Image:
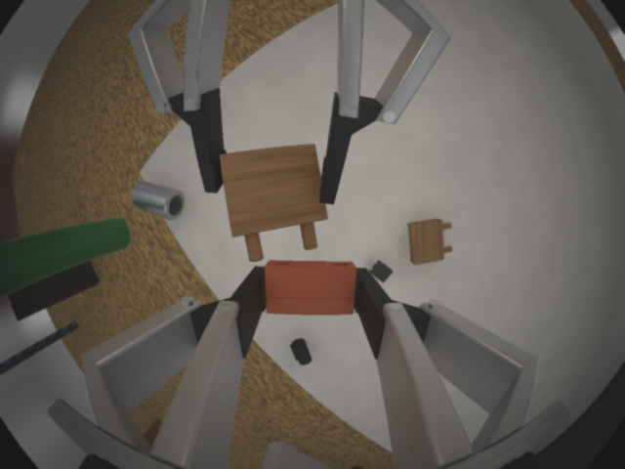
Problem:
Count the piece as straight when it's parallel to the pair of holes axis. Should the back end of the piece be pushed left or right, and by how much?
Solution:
Right, 11°

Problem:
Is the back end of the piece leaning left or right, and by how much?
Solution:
Left, 11°

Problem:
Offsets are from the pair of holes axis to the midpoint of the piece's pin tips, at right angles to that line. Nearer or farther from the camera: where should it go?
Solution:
nearer

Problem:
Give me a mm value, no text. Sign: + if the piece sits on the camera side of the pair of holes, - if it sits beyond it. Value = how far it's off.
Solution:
-5.1

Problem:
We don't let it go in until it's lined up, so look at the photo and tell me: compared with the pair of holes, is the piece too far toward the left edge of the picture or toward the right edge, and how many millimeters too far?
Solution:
Toward the left edge, 12.9 mm

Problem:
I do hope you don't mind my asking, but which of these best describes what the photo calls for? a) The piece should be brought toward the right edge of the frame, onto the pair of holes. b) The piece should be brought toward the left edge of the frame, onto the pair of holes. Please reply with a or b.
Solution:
a
